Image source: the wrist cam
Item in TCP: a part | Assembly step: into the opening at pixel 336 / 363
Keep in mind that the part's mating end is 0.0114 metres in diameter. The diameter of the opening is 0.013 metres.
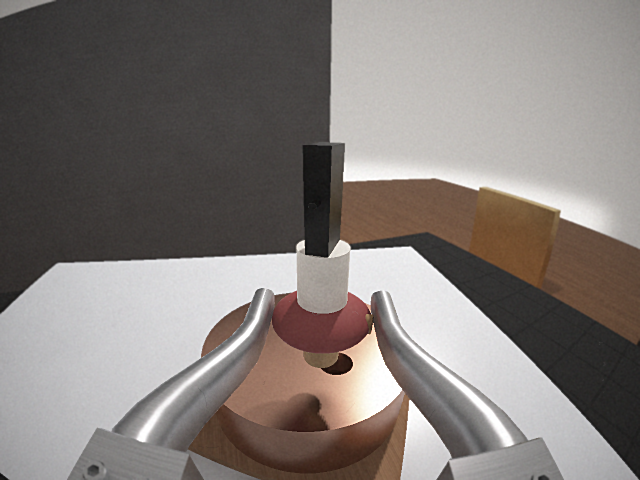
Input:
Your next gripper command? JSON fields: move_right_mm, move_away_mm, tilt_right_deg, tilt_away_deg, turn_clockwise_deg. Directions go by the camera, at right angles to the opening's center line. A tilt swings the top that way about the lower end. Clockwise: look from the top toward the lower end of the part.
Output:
{"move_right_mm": 5.4, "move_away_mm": 10.2, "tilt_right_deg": 0, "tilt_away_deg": 0, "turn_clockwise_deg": 0}
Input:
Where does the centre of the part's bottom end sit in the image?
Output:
(320, 356)
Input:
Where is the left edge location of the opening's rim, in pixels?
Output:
(319, 362)
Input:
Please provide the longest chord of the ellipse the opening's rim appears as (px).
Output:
34
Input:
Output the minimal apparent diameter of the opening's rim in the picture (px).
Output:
23
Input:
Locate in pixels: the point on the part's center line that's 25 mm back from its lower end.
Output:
(322, 292)
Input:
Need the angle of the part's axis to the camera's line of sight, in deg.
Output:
47.4
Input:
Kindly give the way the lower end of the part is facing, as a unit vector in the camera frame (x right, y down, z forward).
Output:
[-0.02, 0.93, 0.36]
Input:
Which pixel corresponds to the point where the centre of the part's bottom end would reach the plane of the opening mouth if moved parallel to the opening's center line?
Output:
(320, 381)
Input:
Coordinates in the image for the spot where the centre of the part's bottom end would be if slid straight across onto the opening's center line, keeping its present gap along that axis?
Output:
(337, 338)
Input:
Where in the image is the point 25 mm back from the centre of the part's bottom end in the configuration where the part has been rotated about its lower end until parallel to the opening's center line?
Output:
(322, 292)
